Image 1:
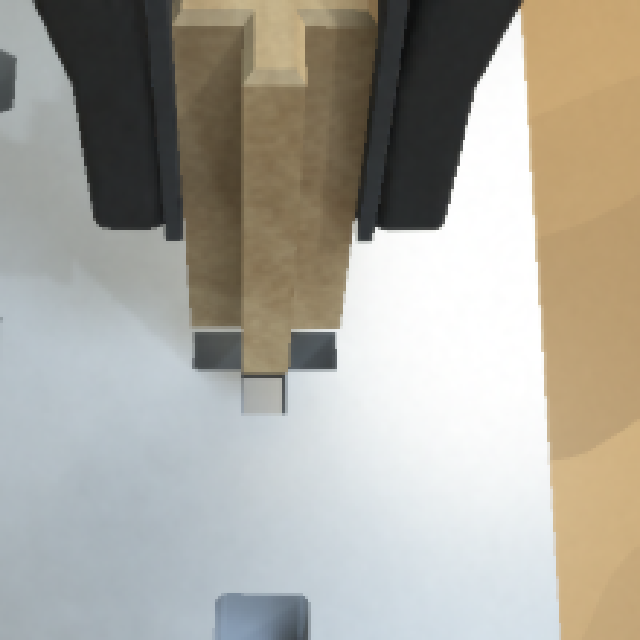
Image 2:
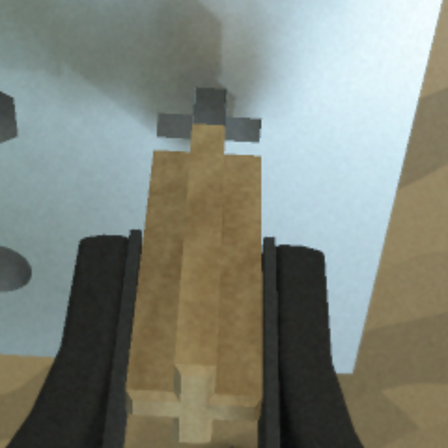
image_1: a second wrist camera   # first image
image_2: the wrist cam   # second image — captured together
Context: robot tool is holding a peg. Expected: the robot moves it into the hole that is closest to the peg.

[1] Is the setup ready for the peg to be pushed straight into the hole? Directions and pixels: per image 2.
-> Yes. It's lined up and straight, so slide it straight in.
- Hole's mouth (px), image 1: (264, 351)
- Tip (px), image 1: (265, 313)
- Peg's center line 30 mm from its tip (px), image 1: (272, 105)
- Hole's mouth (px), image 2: (208, 128)
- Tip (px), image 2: (206, 160)
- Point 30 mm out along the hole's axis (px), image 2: (200, 282)
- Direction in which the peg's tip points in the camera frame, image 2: [0.04, -0.65, 0.76]
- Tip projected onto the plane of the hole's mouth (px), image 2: (208, 128)
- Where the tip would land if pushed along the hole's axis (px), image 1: (264, 351)
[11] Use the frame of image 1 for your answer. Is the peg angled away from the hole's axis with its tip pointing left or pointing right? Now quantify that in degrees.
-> 0 deg
